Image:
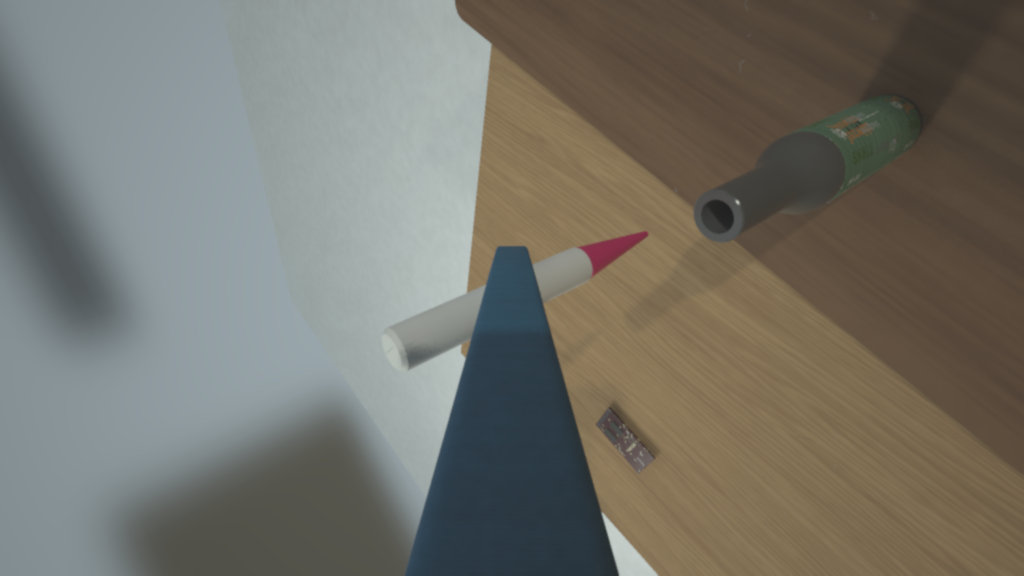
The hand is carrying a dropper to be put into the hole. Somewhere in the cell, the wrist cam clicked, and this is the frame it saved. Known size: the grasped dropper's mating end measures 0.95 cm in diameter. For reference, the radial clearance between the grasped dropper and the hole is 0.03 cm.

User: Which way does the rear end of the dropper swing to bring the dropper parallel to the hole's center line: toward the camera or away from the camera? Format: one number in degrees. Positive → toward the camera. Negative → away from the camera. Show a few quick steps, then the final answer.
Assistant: Tip at (646, 233)
50 mm back along its center line: (522, 291)
If it were straight, that would be at (521, 296)
The difference has a component of 2.6 px toward the camera
At about 2.18 px/mm, that's 2.6 / 2.18 = 1.2 mm
Its rear end leans asin(1.2 / 50) = 1° that way, so its tip points away from the camera
Final answer: -1
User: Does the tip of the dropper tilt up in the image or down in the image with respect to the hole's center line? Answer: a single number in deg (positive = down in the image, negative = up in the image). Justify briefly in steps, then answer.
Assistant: Tip at (646, 233)
50 mm back along its center line: (522, 291)
If it were straight, that would be at (521, 296)
The difference has a component of 4.0 px up in the image
At about 4.02 px/mm, that's 4.0 / 4.02 = 1.0 mm
Its rear end leans asin(1.0 / 50) = 1° that way, so its tip points down in the image
Final answer: +1
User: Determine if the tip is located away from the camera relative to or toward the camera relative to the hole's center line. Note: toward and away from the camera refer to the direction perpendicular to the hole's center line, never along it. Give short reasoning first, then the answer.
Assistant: Tip at (646, 233), hole at (717, 216)
Gap along the axis ≈ 10.4 mm
Pushed straight in, it lands at (666, 223)
Its miss has a component of 47.4 px away from the camera
Scale that way ≈ 2.84 px/mm
Offset = 47.4 / 2.84 = 16.7 mm
Final answer: away
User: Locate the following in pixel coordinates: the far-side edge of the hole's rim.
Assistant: (703, 223)
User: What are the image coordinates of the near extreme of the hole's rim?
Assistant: (731, 209)
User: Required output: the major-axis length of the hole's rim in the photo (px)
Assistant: 35 px
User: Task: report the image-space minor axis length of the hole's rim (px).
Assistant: 31 px
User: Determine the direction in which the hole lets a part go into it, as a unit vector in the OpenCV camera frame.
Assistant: [0.76, -0.37, 0.53]
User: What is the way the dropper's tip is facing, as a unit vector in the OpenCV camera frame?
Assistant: [0.76, -0.34, 0.55]
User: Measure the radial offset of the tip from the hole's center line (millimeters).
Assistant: 17.5 mm
